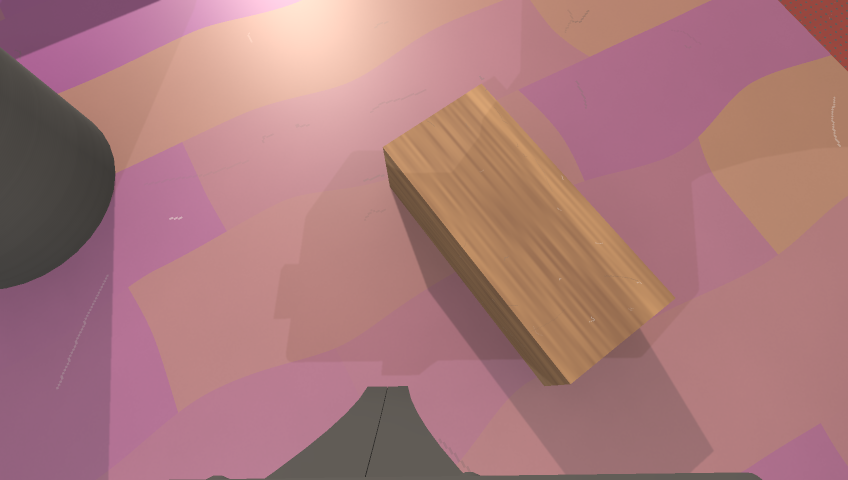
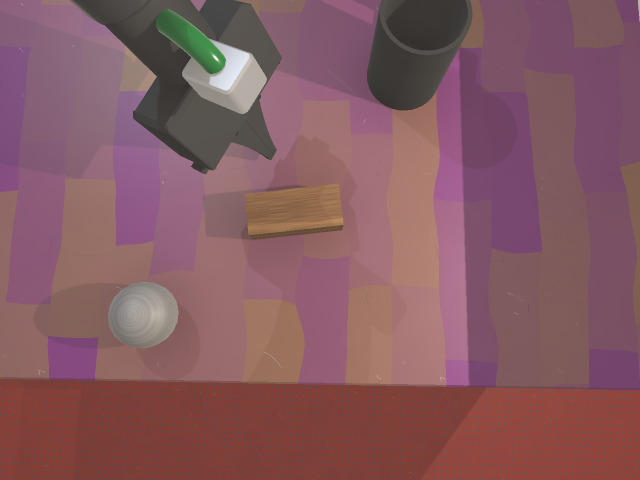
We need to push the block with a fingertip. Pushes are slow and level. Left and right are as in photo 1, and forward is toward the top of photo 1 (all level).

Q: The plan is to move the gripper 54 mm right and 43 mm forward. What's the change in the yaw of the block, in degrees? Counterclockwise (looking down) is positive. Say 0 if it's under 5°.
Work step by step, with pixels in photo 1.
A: The push goes from (388, 392) to (559, 253).
In photo 1, it goes mostly right.
The center of mass is at (512, 234). Projected to the push's height, it's at (510, 239).
The push's line passes below the center of mass.
Pushing right, below the center of mass, turns it counterclockwise.
Answer: 36

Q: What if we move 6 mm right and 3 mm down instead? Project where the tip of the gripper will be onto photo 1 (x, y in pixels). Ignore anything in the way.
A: (408, 392)
